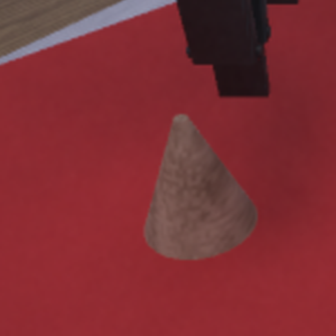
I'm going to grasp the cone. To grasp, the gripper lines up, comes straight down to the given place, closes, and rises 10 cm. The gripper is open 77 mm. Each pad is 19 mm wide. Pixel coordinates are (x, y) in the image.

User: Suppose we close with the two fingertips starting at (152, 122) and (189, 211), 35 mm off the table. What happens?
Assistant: It's held firmly, and lifts cleanly.
